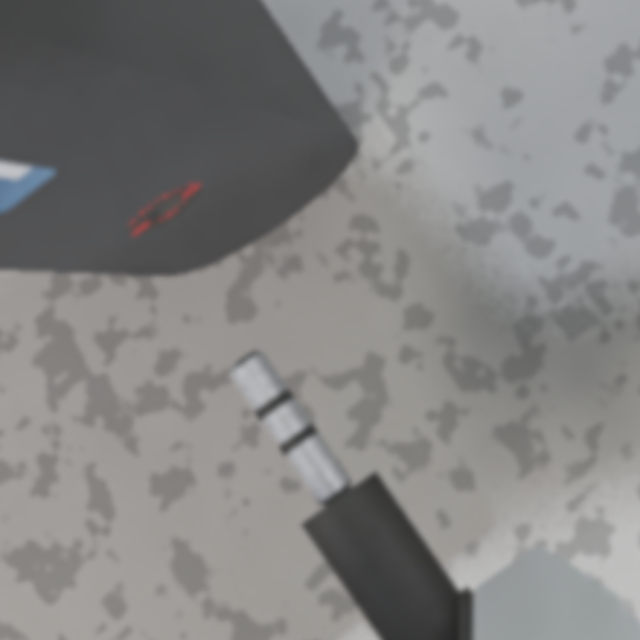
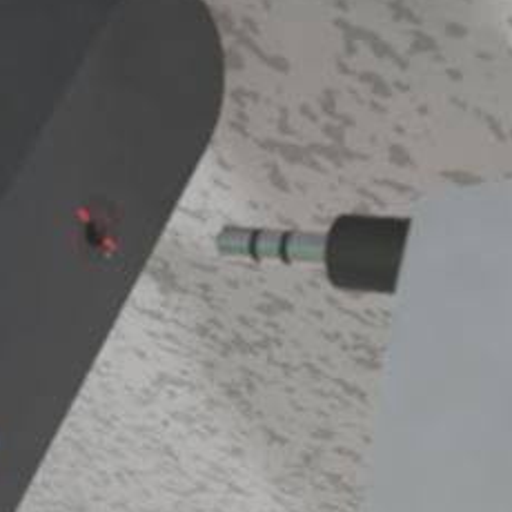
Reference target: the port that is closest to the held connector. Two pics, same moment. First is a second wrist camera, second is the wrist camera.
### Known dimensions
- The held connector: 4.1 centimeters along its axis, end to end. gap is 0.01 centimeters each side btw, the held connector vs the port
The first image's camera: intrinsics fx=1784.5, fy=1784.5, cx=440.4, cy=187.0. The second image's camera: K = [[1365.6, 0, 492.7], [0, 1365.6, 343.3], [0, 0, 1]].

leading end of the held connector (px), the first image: [242, 358]
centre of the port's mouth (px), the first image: [165, 209]
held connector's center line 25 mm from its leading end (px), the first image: [414, 607]
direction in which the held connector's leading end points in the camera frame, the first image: [-0.58, -0.81, 0.10]
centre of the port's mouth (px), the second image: [96, 229]
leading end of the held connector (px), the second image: [222, 242]
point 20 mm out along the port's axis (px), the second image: [254, 259]
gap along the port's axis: 14 mm
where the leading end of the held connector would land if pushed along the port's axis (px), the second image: [117, 222]
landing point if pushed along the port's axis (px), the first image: [156, 225]
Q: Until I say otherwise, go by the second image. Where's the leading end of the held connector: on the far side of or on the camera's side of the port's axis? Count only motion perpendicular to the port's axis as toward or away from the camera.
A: far side
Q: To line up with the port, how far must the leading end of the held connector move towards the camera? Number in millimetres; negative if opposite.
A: 3
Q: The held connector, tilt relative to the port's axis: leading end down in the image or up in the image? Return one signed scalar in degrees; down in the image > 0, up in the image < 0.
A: 5
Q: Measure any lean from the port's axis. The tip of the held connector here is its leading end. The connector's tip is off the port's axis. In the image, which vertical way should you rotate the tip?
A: Up
